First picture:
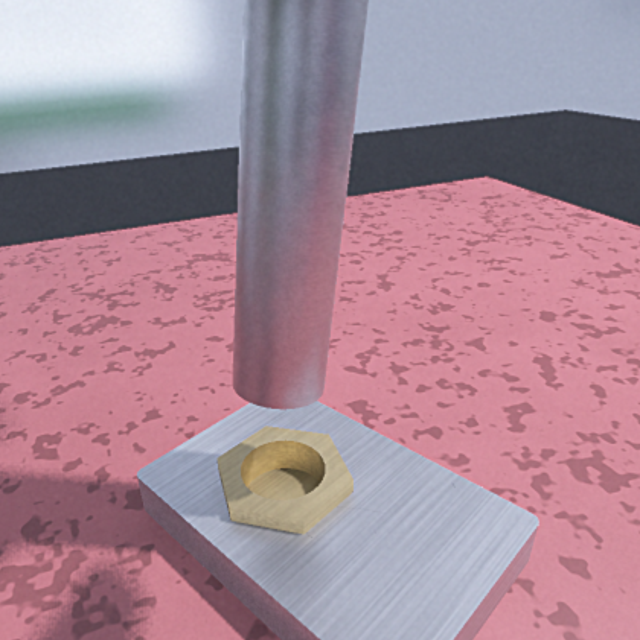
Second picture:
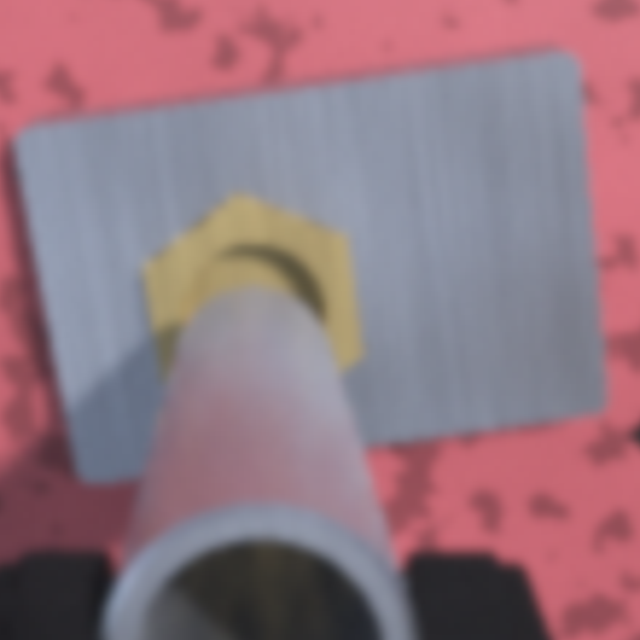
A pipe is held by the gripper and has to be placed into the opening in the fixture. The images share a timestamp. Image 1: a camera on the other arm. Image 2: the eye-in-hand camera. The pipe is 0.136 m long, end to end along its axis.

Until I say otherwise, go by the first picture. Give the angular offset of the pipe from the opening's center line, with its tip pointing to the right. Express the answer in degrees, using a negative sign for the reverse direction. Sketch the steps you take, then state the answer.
Tip at [278, 384]
50 mm back along its center line: [292, 195]
If it were straight, that would be at [268, 198]
The difference has a component of 24.3 px to the right
At about 4.44 px/mm, that's 24.3 / 4.44 = 5.5 mm
Its tail end leans asin(5.5 / 50) = 6° that way, so its tip points to the left
Final answer: -6
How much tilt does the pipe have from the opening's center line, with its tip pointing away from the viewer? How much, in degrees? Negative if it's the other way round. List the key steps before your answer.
Tip at [278, 384]
50 mm back along its center line: [292, 195]
If it were straight, that would be at [268, 198]
The difference has a component of 4.1 px away from the viewer
At about 1.2 px/mm, that's 4.1 / 1.2 = 3.4 mm
Its tail end leans asin(3.4 / 50) = 4° that way, so its tip points toward the viewer
Final answer: -4
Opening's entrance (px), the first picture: [282, 468]
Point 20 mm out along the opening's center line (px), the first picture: [279, 413]
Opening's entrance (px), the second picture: [254, 313]
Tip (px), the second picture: [253, 363]
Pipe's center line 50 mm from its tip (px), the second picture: [255, 429]
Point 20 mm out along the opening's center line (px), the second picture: [253, 346]
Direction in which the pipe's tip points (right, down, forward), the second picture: [-0.03, -0.18, 0.98]
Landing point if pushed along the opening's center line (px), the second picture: [254, 313]
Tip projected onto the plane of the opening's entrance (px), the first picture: [282, 468]
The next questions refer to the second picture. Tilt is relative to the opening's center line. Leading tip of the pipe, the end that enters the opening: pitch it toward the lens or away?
Toward the lens
